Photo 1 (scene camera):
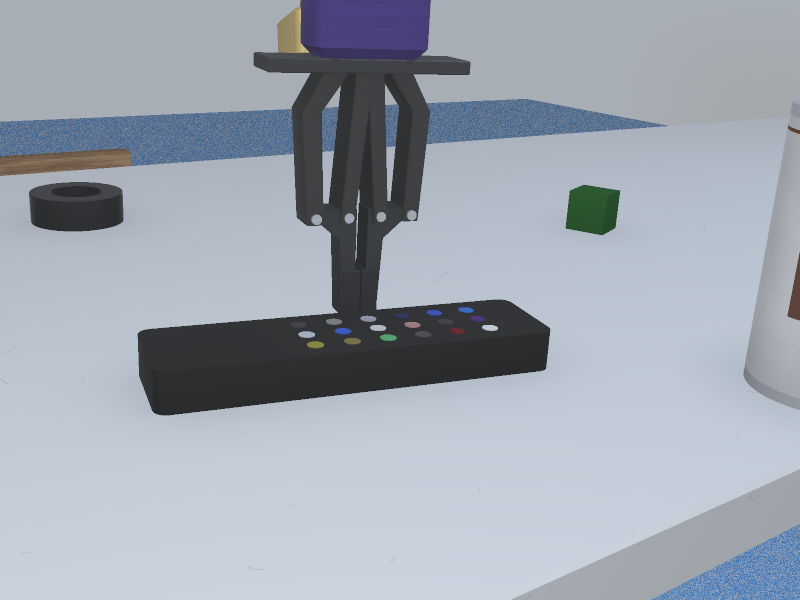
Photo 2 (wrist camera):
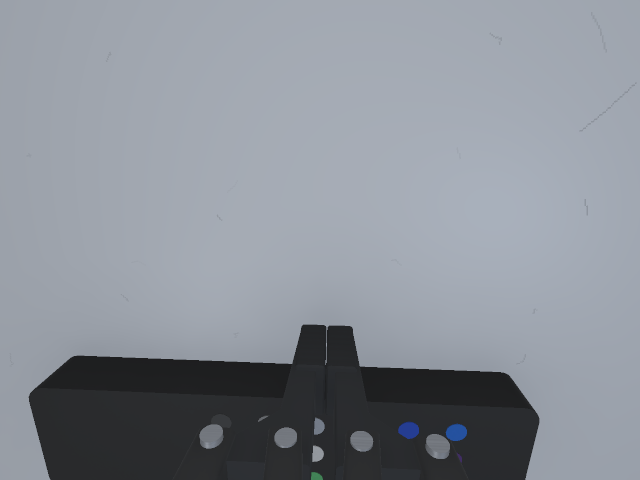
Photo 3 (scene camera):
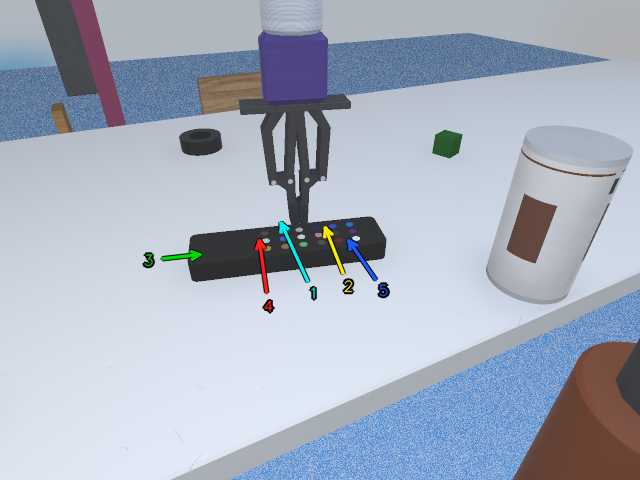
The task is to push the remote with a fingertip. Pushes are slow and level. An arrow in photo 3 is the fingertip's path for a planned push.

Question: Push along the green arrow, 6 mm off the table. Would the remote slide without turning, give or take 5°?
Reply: Yes
